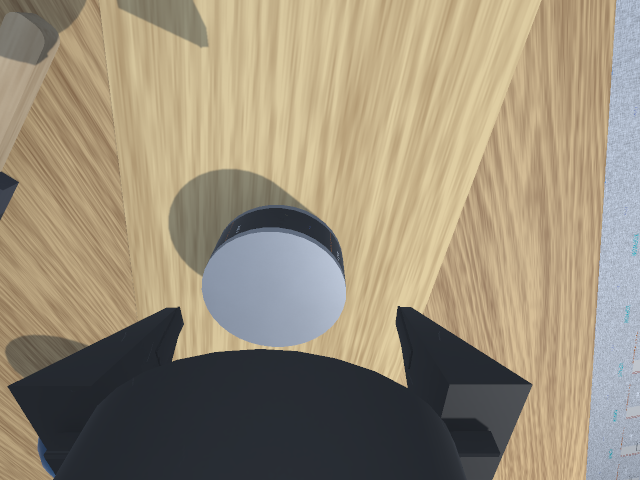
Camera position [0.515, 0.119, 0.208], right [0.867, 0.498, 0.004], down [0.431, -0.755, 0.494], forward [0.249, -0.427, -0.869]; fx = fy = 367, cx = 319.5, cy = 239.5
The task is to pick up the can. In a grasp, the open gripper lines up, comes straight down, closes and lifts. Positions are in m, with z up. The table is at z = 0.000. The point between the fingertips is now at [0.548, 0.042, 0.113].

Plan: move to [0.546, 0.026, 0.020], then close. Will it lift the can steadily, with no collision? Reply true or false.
false

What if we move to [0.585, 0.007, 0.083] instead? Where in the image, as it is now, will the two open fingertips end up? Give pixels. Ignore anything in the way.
[252, 351] and [405, 350]

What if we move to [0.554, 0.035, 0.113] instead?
[192, 333] and [399, 333]

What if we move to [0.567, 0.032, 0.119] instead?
[217, 367] and [426, 367]

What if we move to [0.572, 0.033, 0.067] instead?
[256, 281] and [409, 281]

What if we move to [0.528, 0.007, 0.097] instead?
[116, 327] and [296, 326]

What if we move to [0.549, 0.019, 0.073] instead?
[196, 289] and [353, 289]

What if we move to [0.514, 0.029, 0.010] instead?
[176, 186] and [302, 185]

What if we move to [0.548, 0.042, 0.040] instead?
[228, 219] and [370, 218]
